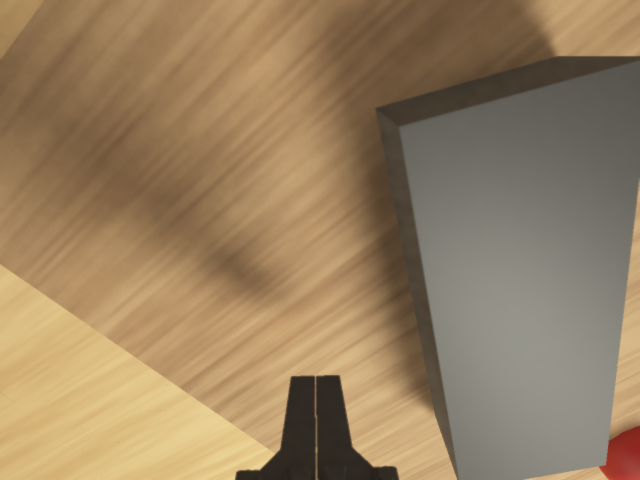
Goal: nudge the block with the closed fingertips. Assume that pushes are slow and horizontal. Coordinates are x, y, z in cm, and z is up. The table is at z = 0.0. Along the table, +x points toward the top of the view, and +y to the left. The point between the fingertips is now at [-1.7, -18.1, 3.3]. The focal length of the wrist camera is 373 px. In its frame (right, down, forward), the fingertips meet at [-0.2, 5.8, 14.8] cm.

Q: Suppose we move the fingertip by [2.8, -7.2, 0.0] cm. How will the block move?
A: It slides along with almost no turn.
